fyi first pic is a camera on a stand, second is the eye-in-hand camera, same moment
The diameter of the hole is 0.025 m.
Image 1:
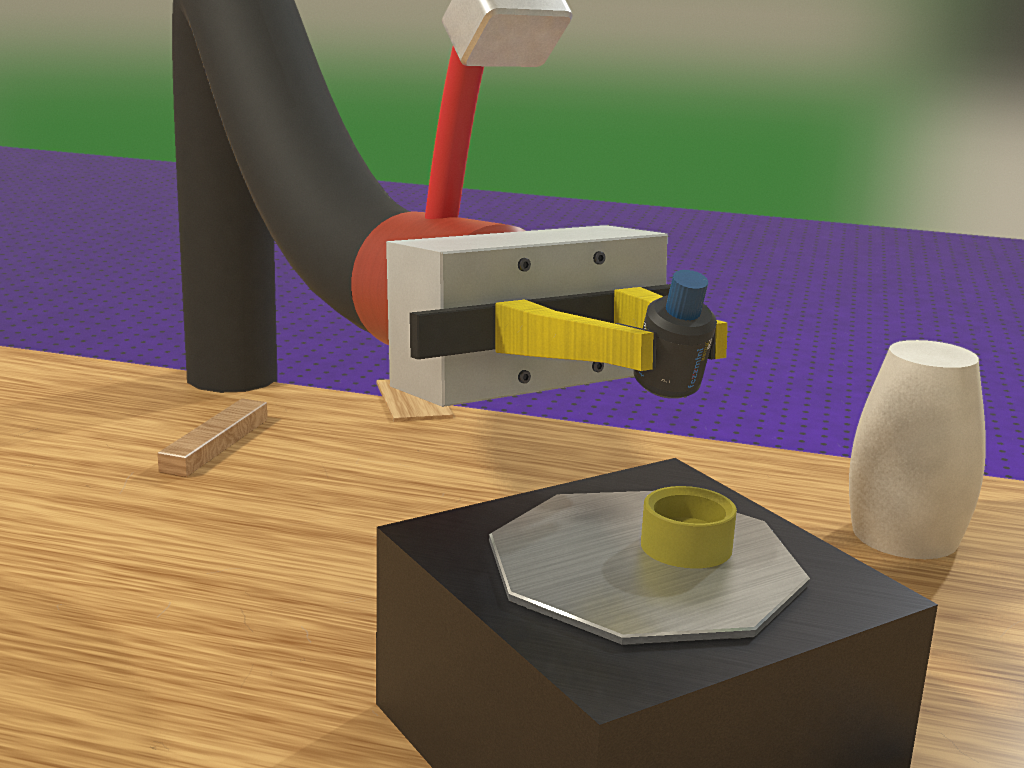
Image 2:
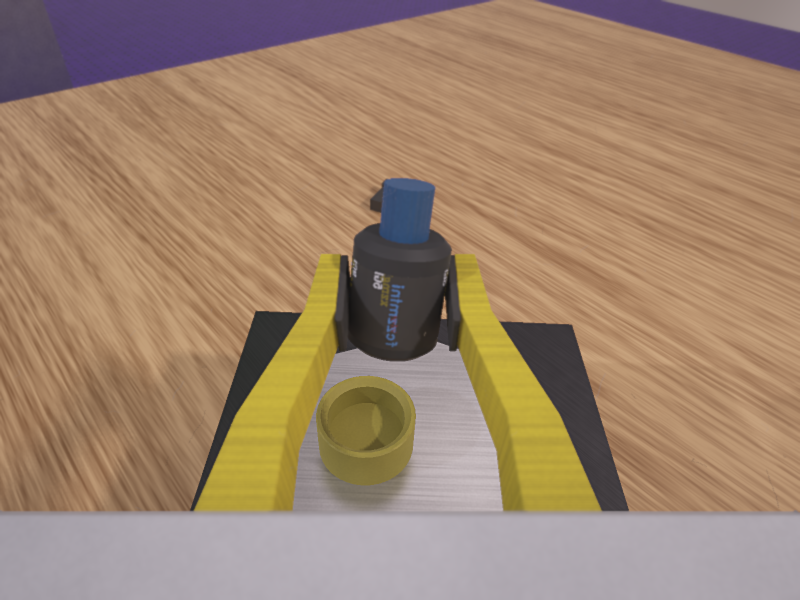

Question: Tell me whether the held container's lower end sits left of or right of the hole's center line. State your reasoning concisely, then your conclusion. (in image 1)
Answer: Leading end at [666, 381], hole at [690, 504]
Gap along the axis ≈ 43.3 mm
Pushed straight in, it lands at [656, 498]
Its miss has a component of 34.3 px left
Scale that way ≈ 2.9 px/mm
Offset = 34.3 / 2.9 = 11.8 mm
Final answer: left

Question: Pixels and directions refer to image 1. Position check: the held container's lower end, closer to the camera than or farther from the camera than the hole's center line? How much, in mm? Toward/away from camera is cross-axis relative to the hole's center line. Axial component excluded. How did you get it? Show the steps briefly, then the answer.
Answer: Image 1: leading end at [666, 381], hole at [690, 504]
Image 2: leading end at [391, 341], hole at [366, 413]
Let g be the gap along the axis, d the offset away from image 1's camera, and s the offset to the right in image 1
s ≈ -11.8 mm
In image 1 it looks 40.3 mm out along the axis: 0.91 g + 0.42 d + 0.01 s = 40.3
In image 2 it looks 17.7 mm out along the axis: 0.6 g - 0.56 d + 0.57 s = 17.7
Solving: g = 43.2 mm, d = 2.7 mm
Final answer: 2.7 mm farther

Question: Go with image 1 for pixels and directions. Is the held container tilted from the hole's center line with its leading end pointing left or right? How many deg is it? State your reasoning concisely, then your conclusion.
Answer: Leading end at [666, 381]
30 mm back along its center line: [684, 306]
If it were straight, that would be at [673, 296]
The difference has a component of 11.9 px right
At about 3.08 px/mm, that's 11.9 / 3.08 = 3.9 mm
Its top leans asin(3.9 / 30) = 7° that way, so its leading end points left
Final answer: 7 degrees left

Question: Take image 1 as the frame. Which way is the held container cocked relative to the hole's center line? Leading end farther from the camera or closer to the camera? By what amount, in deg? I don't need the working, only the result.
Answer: 15 degrees farther

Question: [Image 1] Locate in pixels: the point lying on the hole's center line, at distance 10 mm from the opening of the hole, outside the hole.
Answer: [692, 478]

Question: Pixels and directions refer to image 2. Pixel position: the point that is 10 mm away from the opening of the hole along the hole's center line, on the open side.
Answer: [366, 393]

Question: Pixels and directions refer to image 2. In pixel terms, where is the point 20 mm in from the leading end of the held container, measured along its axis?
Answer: [399, 269]

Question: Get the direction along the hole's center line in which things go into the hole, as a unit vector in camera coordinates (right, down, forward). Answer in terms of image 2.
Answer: [-0.03, 0.75, 0.66]

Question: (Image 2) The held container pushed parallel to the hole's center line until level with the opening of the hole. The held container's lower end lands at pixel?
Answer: [387, 440]
